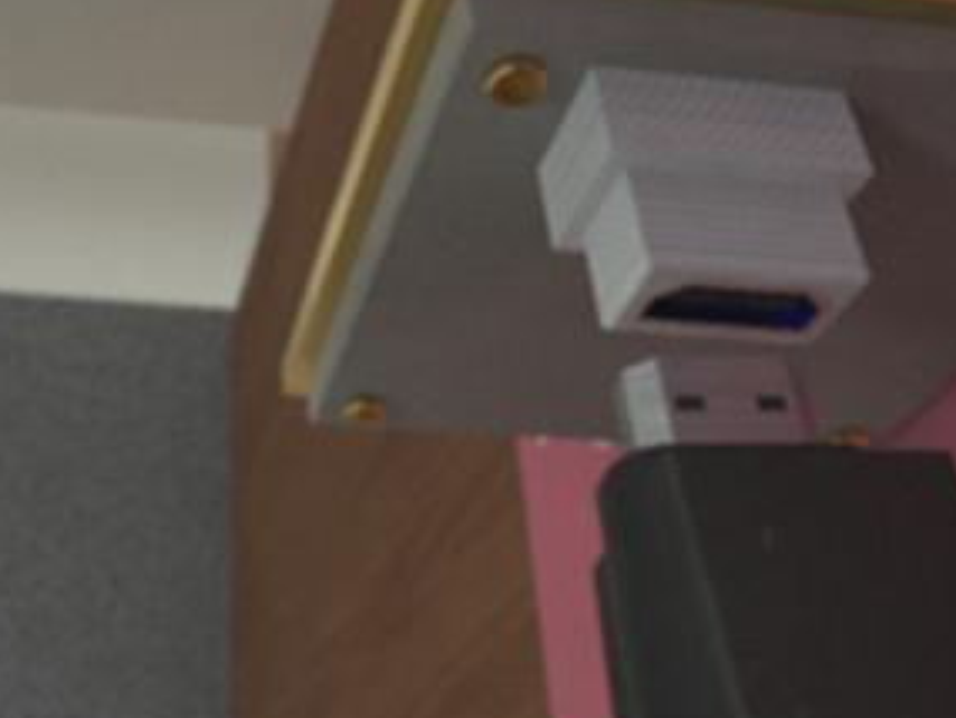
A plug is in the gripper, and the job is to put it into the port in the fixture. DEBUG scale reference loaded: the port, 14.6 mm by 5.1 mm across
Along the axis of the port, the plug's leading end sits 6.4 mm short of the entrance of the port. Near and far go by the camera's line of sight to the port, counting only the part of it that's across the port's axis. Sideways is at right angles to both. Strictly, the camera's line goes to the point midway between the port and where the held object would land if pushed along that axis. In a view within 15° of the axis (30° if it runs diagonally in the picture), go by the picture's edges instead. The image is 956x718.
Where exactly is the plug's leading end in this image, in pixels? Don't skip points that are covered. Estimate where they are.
(709, 371)

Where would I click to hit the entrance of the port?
(734, 307)

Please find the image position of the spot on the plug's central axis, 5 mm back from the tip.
(722, 426)

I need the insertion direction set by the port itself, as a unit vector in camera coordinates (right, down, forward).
[-0.01, -0.84, 0.54]

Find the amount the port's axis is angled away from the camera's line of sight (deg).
57.4

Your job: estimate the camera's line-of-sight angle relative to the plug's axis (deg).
59.8

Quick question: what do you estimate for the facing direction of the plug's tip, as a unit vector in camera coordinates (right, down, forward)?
[0.00, -0.84, 0.54]

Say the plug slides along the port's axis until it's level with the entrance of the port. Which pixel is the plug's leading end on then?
(692, 305)

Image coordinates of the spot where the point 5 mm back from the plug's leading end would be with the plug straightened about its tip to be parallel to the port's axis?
(723, 426)

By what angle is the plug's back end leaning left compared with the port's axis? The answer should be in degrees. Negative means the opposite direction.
0.6

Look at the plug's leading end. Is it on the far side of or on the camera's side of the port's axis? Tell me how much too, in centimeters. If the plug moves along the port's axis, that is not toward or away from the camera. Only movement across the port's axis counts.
0.19 cm to the camera's side

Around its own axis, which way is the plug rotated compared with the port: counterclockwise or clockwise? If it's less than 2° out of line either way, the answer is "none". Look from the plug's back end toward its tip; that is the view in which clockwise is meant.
counterclockwise

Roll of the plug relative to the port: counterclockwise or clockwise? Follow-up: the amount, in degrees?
8.4° counterclockwise
